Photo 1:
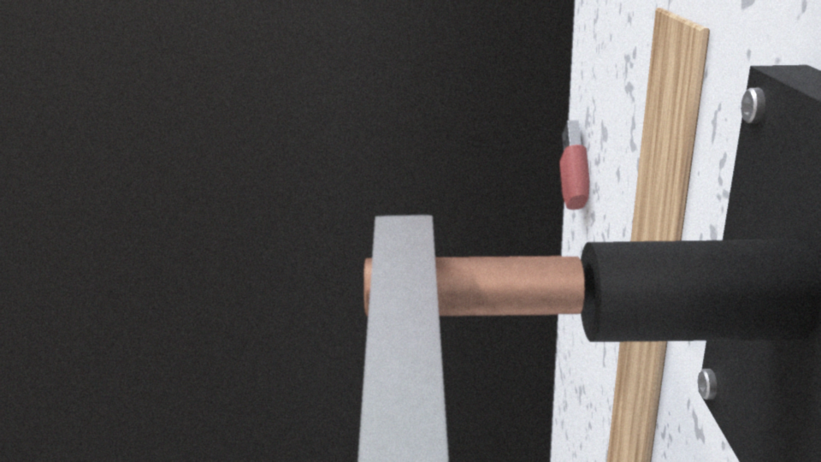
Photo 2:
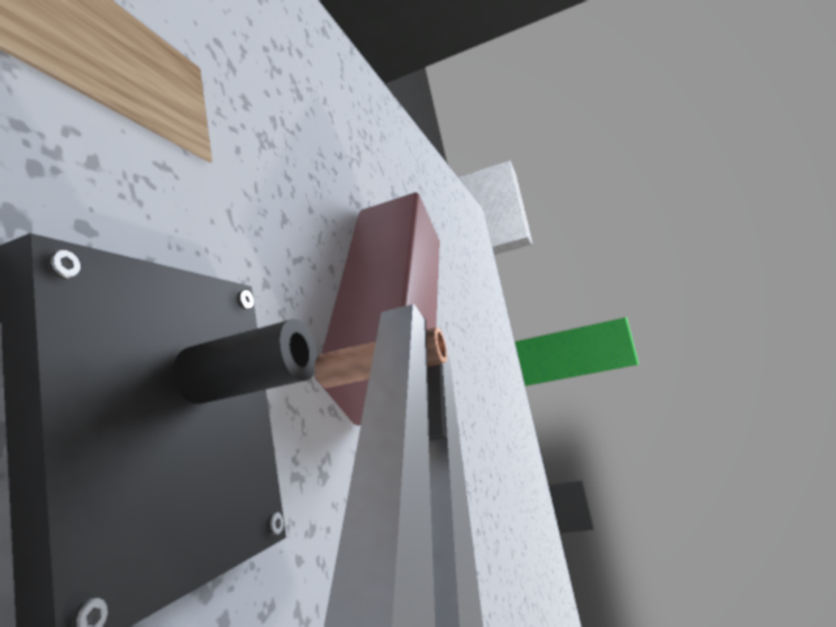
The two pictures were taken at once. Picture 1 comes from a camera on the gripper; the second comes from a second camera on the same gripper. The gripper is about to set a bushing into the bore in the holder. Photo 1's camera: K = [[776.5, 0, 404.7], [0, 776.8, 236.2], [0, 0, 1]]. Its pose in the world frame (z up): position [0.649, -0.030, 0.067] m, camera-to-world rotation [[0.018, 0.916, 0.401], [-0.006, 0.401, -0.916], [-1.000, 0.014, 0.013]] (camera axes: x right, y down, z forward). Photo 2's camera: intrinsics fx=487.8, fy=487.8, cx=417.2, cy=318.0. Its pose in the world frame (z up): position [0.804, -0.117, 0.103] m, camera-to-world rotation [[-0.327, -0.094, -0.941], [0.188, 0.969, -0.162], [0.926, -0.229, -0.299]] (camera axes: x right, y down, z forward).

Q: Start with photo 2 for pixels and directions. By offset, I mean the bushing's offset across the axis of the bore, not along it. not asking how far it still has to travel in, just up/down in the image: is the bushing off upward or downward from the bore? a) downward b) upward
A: a
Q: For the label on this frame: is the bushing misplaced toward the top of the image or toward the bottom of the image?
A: Bottom
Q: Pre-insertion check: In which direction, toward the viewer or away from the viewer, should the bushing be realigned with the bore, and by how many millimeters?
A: Toward the viewer, 3.3 mm
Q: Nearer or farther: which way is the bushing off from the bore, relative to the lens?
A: Farther
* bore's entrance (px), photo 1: x=589, y=291
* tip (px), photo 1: x=577, y=285
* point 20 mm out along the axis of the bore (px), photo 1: x=456, y=293
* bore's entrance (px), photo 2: x=299, y=349
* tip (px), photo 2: x=323, y=370
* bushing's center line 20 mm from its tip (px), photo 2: x=400, y=353
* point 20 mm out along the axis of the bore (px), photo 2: x=375, y=330
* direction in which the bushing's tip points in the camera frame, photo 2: [-0.93, 0.23, 0.29]
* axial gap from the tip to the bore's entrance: 3.1 mm
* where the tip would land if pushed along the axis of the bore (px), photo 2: x=312, y=373
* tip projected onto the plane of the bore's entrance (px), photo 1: x=600, y=284
